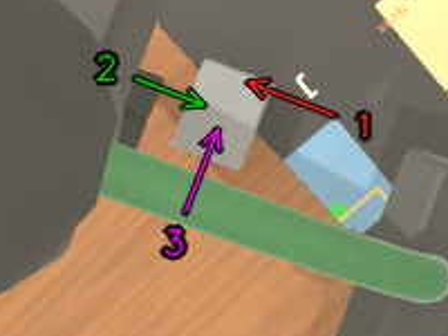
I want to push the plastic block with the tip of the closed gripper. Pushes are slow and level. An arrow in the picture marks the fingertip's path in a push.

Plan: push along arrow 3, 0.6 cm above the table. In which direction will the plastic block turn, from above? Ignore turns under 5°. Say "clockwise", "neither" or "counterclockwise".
neither
